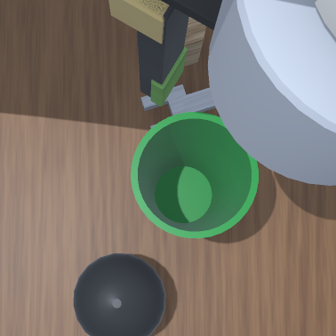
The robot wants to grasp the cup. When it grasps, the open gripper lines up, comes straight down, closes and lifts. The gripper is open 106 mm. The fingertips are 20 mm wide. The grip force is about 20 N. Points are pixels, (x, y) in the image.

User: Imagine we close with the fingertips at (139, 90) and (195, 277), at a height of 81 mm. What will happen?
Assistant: It's held firmly, and lifts cleanly.
